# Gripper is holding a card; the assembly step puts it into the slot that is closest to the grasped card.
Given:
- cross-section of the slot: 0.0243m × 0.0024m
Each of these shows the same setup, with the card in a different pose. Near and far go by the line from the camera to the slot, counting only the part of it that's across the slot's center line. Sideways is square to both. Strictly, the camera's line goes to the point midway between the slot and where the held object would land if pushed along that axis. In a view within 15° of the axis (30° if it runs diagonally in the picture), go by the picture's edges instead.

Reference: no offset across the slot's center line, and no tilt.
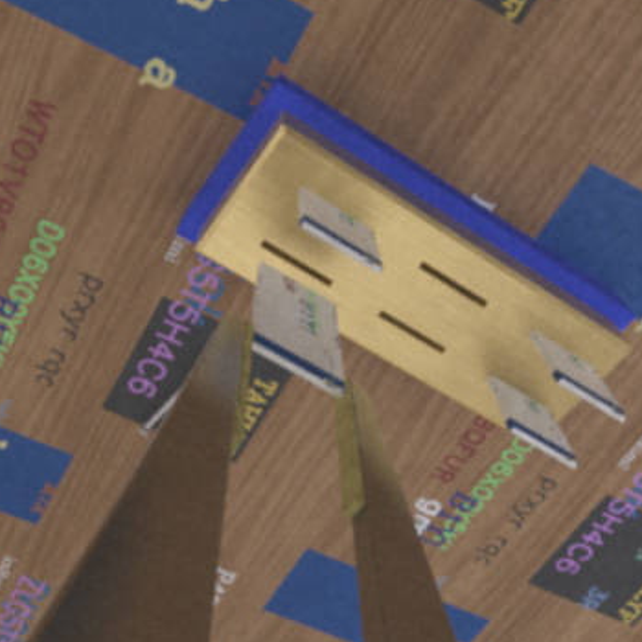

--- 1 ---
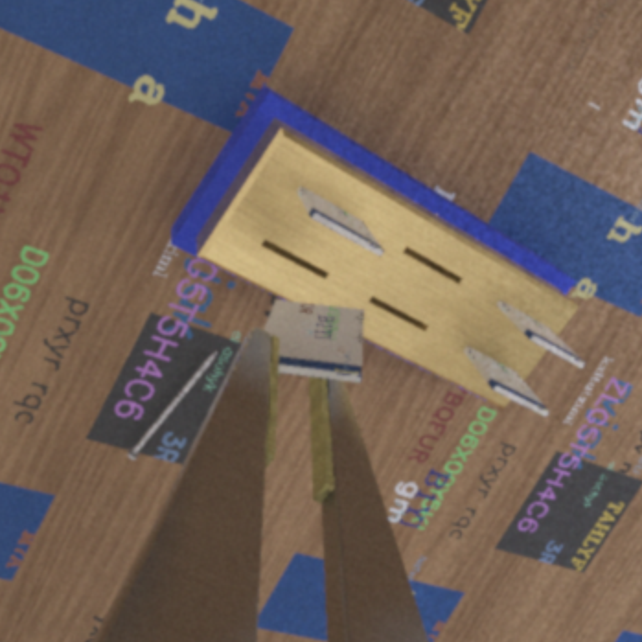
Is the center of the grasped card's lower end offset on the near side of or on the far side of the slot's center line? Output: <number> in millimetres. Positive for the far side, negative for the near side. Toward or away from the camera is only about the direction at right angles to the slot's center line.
3
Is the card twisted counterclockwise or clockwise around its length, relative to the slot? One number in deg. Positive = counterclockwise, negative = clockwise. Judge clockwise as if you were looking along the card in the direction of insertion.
30.4
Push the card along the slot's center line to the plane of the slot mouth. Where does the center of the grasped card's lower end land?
(302, 266)

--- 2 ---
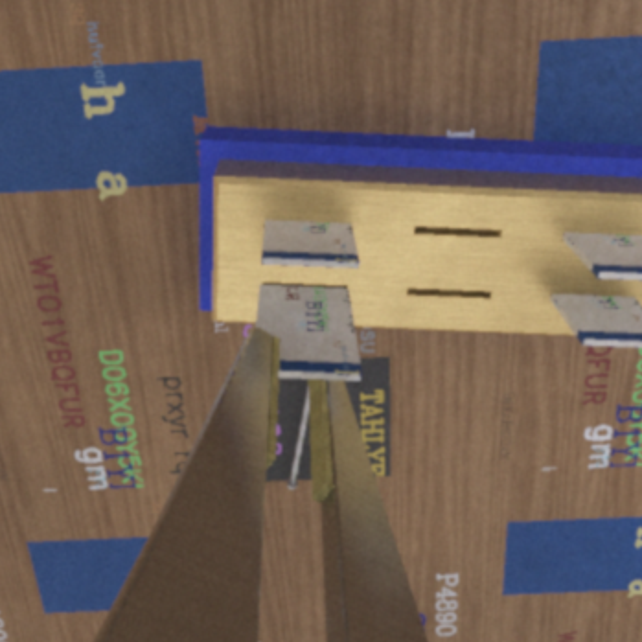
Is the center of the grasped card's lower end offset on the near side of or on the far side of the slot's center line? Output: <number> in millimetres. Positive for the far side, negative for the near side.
-5
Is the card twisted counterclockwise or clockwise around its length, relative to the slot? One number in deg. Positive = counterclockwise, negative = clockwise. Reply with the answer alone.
-0.2
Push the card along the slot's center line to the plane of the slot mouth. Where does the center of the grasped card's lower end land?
(303, 272)

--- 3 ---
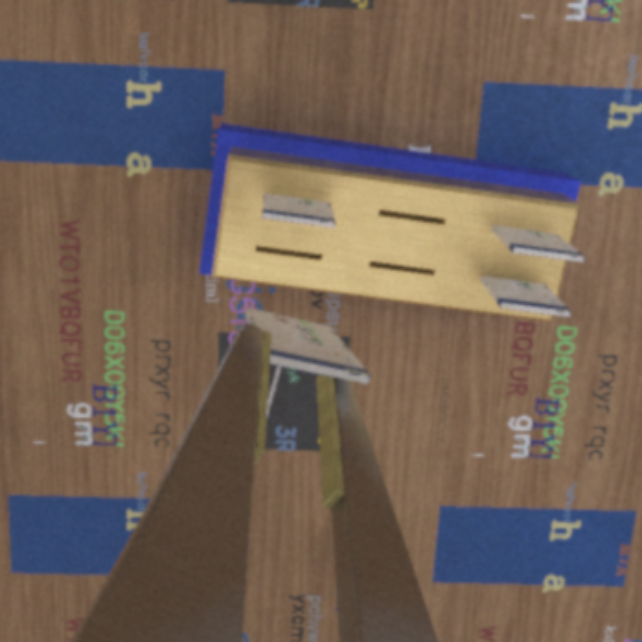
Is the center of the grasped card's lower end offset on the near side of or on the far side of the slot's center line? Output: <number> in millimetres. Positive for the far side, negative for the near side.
-3
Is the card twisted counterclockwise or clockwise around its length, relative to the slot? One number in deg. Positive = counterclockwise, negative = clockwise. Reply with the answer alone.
-9.2
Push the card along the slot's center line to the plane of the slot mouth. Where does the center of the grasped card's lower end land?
(286, 246)

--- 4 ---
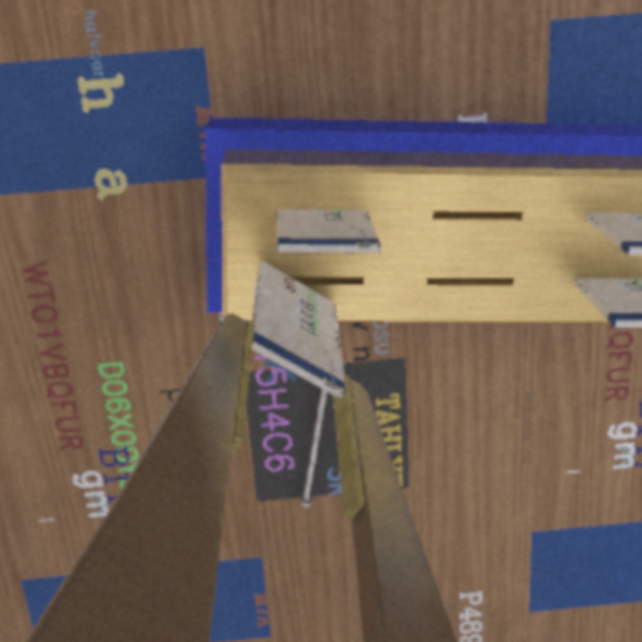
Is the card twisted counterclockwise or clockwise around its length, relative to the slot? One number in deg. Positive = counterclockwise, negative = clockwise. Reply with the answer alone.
-32.4
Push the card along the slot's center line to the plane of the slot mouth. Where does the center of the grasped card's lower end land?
(296, 281)

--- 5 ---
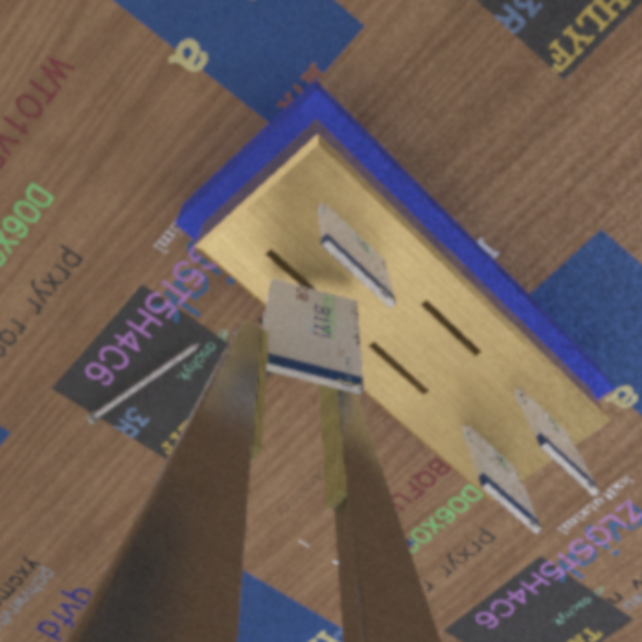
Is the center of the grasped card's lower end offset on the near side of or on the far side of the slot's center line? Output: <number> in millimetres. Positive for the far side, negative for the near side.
2
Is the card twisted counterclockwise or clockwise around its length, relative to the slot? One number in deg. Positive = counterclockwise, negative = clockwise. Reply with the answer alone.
31.2
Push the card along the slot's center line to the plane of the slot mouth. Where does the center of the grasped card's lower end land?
(312, 285)
